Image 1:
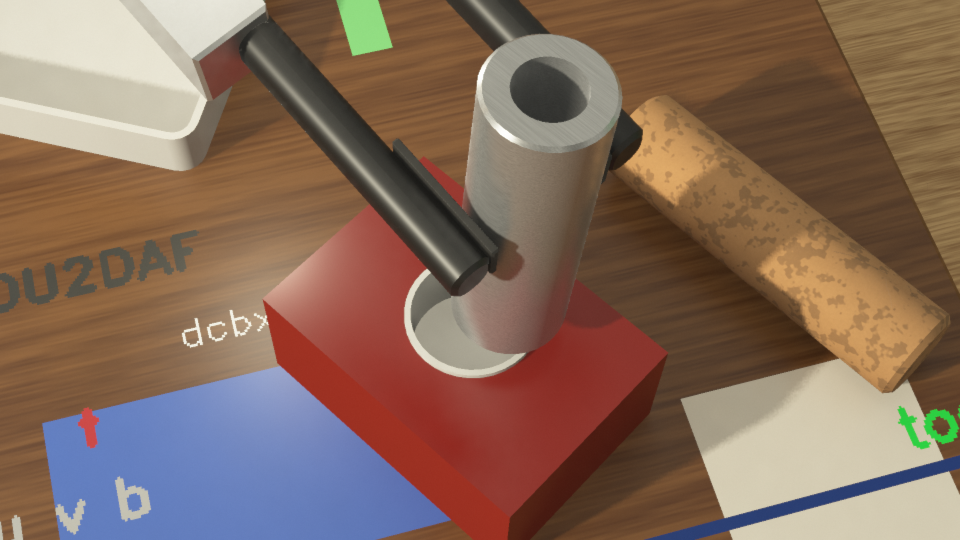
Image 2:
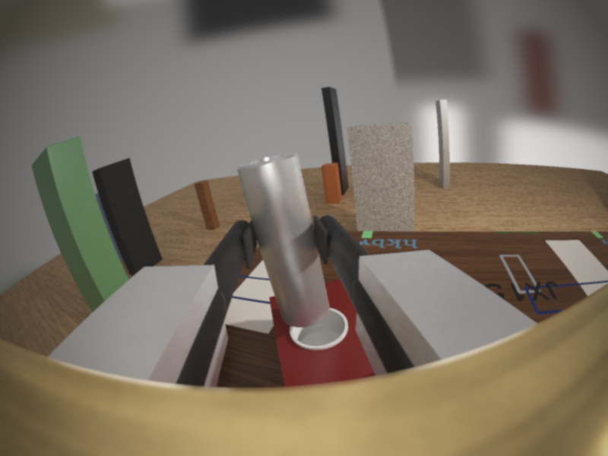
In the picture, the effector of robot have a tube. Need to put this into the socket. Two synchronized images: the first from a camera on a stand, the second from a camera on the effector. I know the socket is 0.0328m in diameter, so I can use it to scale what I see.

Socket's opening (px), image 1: (472, 313)
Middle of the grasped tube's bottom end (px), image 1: (508, 302)
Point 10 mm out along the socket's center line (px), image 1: (473, 295)
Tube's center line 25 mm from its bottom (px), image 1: (518, 253)
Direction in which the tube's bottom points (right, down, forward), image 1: [-0.07, 0.49, 0.87]
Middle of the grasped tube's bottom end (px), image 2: (305, 310)
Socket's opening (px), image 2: (318, 326)
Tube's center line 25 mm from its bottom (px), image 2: (296, 277)
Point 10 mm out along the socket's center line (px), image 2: (316, 314)
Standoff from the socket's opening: 8.8 mm
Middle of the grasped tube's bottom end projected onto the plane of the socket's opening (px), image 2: (307, 320)
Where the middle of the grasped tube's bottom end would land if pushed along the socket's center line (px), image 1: (507, 317)
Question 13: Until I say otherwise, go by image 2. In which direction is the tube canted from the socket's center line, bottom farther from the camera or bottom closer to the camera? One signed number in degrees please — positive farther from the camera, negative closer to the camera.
-1
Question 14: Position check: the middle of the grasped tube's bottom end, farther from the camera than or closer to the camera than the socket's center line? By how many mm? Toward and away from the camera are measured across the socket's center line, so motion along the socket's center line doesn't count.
6.9 mm farther
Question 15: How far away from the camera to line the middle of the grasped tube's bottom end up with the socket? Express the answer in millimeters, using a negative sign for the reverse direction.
-6.9
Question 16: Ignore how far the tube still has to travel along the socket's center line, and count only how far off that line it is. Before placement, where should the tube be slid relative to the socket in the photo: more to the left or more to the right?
It should be slid more to the right.
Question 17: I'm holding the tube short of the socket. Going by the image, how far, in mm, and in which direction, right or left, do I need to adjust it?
6.2 mm, right
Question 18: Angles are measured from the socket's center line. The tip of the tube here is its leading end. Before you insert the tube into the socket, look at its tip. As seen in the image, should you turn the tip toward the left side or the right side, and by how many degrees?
The left side, 3 degrees
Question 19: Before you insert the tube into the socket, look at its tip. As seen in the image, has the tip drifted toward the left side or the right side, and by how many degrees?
The right side, 3 degrees
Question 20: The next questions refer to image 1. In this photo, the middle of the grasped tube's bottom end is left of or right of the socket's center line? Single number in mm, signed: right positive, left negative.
9.3
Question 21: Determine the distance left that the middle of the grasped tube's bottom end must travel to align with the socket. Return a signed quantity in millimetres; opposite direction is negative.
9.3
